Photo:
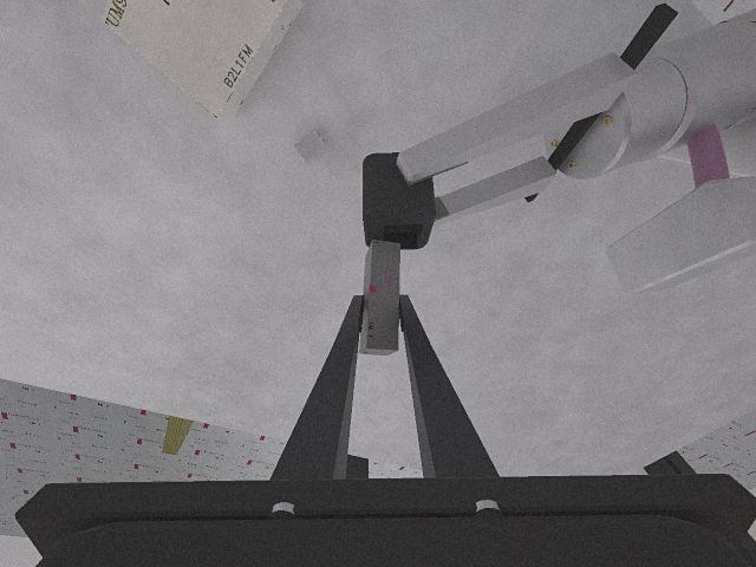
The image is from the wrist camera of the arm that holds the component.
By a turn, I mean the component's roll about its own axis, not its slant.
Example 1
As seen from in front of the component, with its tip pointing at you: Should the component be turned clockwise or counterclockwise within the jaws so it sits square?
clockwise

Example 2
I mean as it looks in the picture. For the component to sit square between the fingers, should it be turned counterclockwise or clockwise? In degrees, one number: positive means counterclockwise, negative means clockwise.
13.3

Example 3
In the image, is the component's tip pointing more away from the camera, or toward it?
away

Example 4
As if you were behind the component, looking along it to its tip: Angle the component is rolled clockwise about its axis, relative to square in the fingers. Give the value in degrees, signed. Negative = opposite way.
13.3

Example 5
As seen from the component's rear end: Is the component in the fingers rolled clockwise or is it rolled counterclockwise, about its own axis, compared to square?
clockwise
